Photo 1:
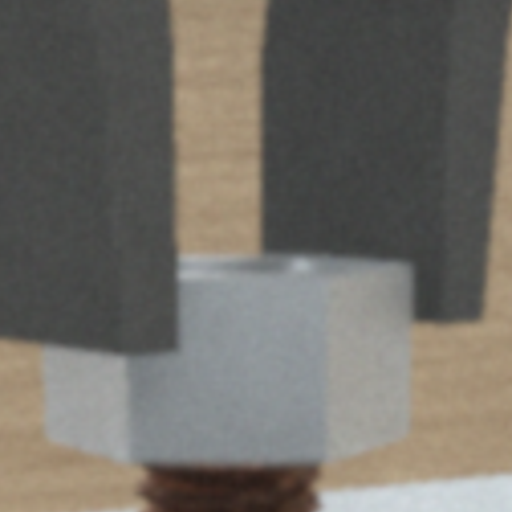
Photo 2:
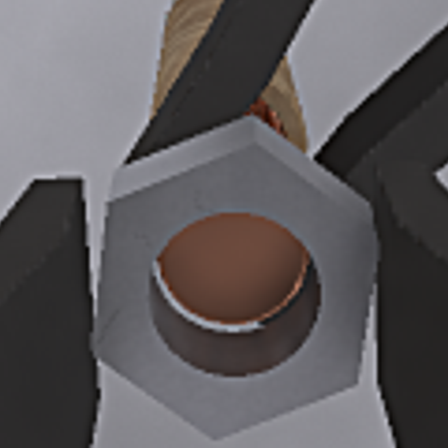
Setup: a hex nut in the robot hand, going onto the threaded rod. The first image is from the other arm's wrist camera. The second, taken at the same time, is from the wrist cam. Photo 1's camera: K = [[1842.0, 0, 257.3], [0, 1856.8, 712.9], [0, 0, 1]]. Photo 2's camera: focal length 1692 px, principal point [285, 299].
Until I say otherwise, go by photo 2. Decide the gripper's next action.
It's lined up and straight, so guide it straight on.
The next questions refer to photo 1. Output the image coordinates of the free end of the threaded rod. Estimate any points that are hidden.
[228, 440]
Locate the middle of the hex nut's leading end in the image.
[227, 438]
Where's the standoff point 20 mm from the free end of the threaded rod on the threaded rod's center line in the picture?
[225, 183]
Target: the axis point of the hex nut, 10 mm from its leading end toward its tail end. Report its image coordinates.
[226, 312]
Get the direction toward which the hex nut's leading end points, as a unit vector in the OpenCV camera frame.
[0.00, 0.95, 0.30]
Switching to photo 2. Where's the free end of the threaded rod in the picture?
[233, 254]
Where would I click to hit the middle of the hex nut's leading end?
[232, 255]
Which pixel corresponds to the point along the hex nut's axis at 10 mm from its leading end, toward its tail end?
[234, 284]
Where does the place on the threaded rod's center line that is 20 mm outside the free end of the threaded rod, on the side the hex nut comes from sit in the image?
[236, 315]
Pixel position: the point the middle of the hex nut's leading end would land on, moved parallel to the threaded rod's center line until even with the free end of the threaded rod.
[232, 255]
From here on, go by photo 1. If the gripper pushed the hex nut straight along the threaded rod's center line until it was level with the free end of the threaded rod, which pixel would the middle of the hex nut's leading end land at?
[227, 440]
